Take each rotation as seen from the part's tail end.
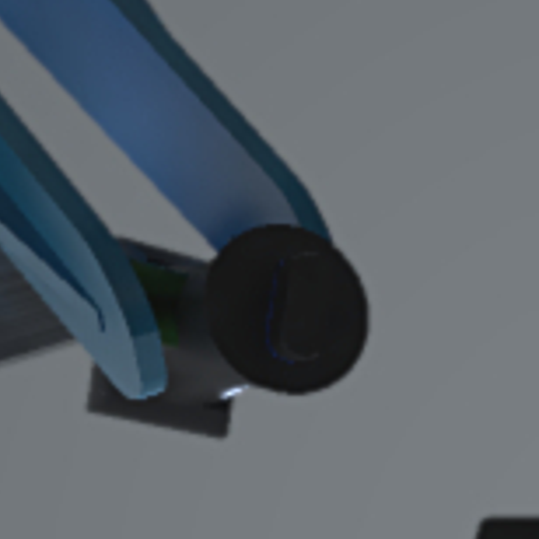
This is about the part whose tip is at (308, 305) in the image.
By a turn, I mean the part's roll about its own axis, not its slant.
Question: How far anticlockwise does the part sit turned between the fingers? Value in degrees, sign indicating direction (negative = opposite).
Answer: 32

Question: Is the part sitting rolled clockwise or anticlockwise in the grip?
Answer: anticlockwise
